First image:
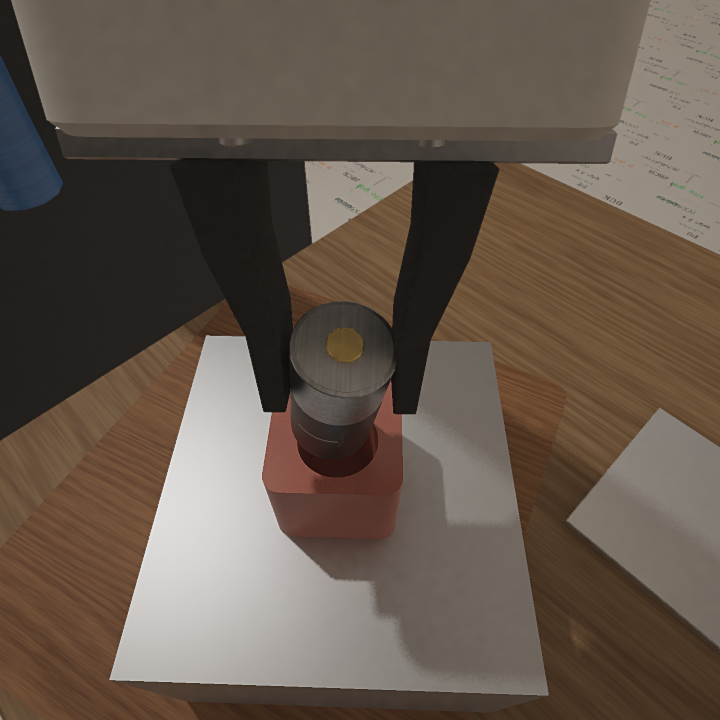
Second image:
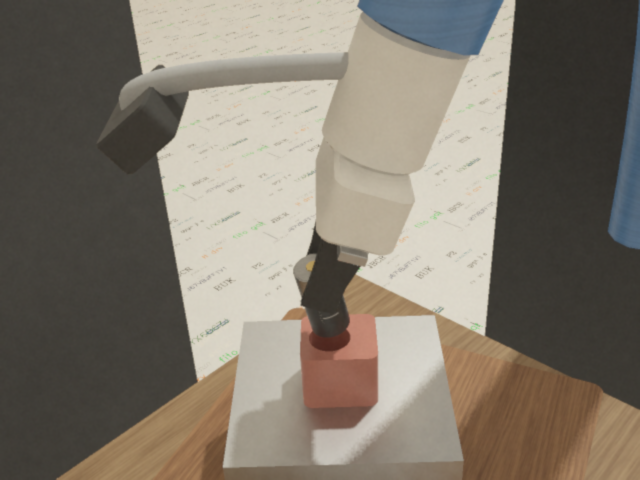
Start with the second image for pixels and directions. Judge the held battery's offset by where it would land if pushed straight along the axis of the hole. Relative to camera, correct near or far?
Near

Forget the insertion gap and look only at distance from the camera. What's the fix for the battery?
Move it toward the camera.

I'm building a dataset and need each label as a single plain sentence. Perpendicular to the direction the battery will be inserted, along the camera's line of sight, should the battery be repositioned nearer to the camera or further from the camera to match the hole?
It should be repositioned nearer to the camera.

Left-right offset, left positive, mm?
-1 mm

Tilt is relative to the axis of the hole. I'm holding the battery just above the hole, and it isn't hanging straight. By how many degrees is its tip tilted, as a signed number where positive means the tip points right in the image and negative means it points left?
10°

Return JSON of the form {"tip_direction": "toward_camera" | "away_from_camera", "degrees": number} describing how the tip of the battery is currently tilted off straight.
{"tip_direction": "away_from_camera", "degrees": 7}

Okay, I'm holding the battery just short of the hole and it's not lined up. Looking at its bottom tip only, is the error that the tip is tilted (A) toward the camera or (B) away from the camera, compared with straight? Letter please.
B
